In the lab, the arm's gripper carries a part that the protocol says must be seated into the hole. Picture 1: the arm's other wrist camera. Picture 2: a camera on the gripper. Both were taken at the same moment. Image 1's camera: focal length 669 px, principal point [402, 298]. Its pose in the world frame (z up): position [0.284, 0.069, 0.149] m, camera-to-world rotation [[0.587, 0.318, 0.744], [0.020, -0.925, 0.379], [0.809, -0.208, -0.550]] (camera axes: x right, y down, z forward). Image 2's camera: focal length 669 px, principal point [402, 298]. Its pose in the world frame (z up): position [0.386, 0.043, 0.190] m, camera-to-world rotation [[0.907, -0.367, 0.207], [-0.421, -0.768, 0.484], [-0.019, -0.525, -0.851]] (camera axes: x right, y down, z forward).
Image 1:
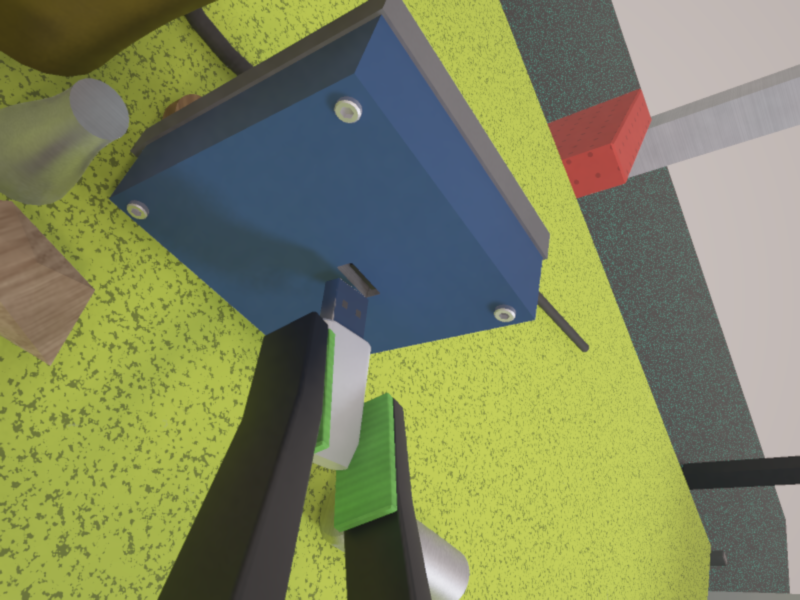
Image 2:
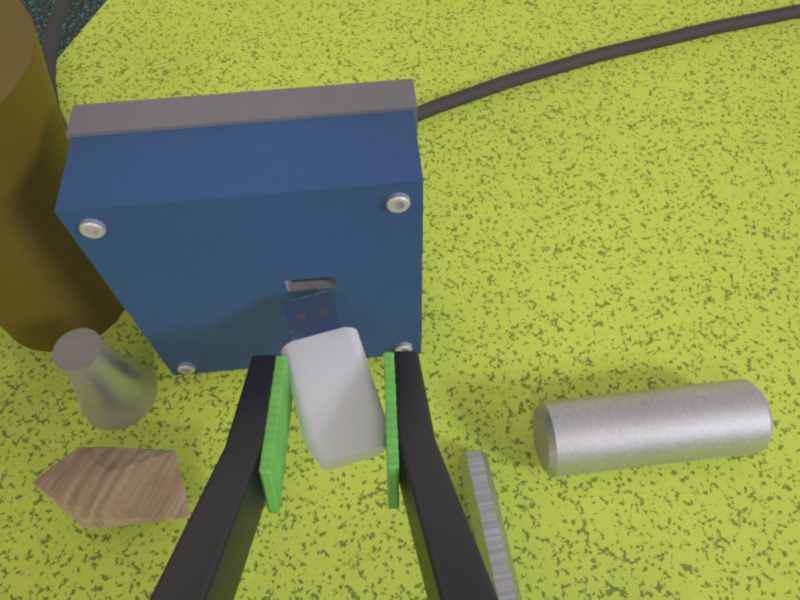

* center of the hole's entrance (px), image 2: [311, 284]
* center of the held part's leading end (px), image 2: [307, 300]
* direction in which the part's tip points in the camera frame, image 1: [0.09, -0.88, 0.46]
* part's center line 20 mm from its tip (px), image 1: [336, 365]
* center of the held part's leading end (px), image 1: [347, 290]
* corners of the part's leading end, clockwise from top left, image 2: [282, 301], [330, 289], [331, 298], [285, 311]
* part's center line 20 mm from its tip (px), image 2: [327, 369]
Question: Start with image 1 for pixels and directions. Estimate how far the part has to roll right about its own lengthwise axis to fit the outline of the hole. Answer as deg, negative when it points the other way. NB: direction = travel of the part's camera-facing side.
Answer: -2
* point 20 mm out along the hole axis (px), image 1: [337, 345]
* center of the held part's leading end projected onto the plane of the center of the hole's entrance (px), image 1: [351, 278]
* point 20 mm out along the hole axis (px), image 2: [313, 355]
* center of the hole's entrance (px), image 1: [359, 280]
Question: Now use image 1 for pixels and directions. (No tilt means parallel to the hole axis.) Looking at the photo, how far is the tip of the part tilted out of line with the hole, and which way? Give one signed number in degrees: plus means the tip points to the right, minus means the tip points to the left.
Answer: -9°
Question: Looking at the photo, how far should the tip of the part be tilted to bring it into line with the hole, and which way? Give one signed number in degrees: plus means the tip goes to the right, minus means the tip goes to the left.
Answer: 9°
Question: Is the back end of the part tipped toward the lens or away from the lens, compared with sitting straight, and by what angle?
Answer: Away from the lens, 9°
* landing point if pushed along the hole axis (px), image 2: [307, 287]
